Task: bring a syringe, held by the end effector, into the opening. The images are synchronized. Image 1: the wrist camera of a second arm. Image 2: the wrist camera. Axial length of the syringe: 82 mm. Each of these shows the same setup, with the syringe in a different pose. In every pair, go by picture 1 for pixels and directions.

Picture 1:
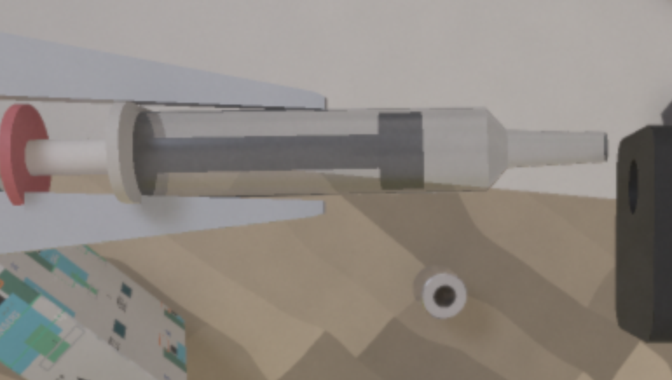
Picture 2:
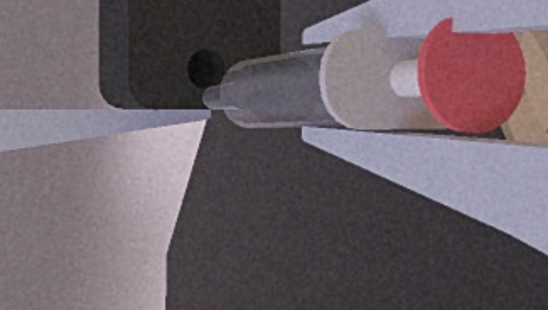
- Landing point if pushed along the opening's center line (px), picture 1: (634, 147)
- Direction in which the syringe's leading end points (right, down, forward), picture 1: [0.99, -0.03, 0.12]

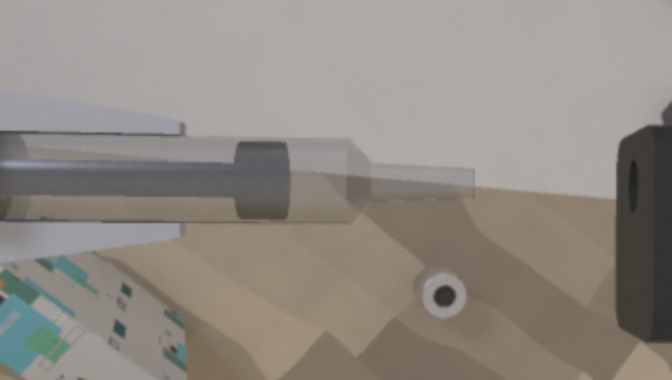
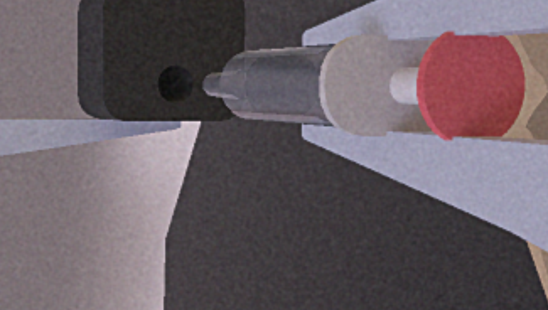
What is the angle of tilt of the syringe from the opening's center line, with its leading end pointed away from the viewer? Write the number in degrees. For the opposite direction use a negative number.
0.0
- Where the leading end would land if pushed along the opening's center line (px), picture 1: (634, 185)
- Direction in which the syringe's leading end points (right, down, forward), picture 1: [0.99, 0.01, 0.12]

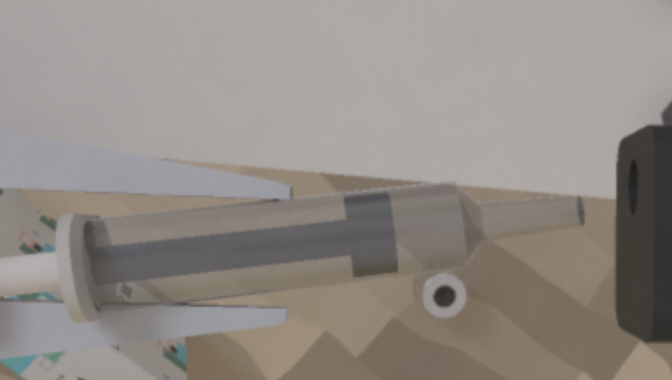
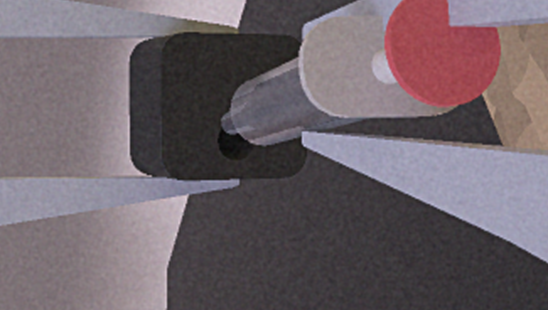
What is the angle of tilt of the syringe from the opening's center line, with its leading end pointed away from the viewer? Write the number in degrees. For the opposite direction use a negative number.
5.8
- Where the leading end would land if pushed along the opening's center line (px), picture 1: (638, 211)
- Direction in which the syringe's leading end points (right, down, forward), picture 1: [0.97, -0.12, 0.21]

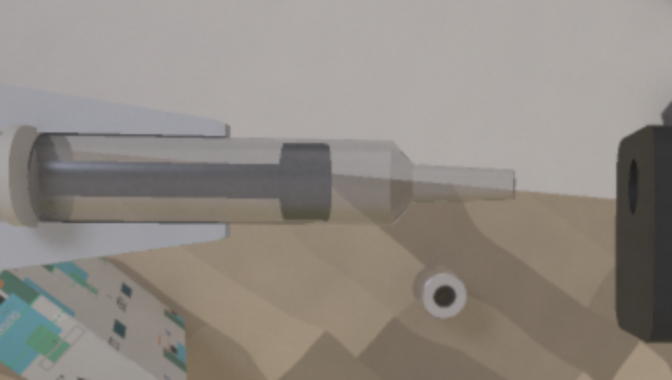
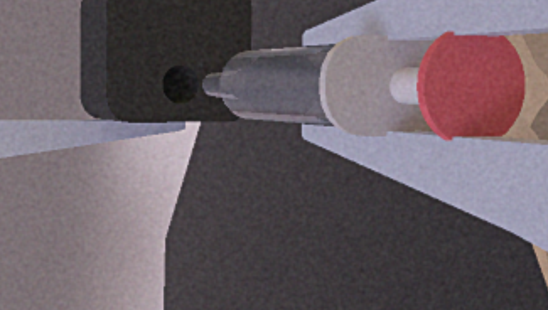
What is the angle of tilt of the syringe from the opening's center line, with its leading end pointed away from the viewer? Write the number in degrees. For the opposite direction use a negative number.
0.0
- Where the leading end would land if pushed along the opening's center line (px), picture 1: (633, 186)
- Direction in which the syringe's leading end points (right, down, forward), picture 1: [0.99, 0.01, 0.12]

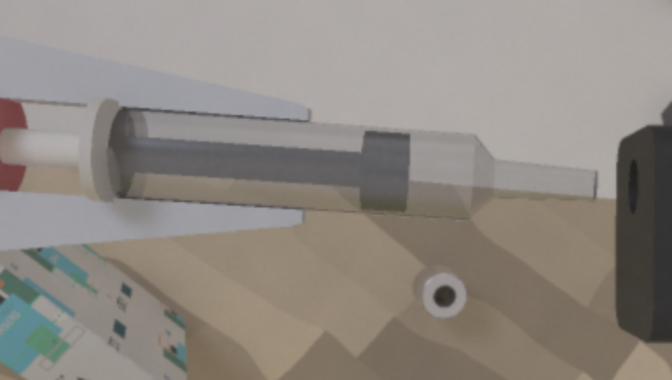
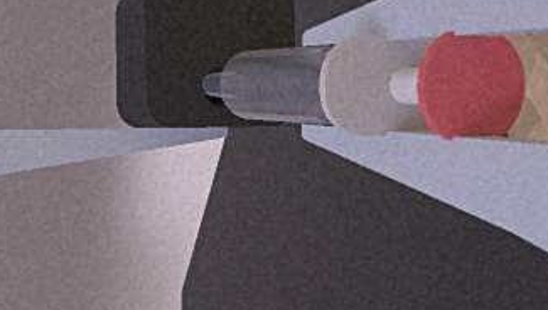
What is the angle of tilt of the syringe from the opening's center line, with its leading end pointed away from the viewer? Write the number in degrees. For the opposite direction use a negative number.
-0.8
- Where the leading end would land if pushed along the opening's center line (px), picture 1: (638, 186)
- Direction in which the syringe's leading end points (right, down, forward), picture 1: [0.99, 0.06, 0.11]
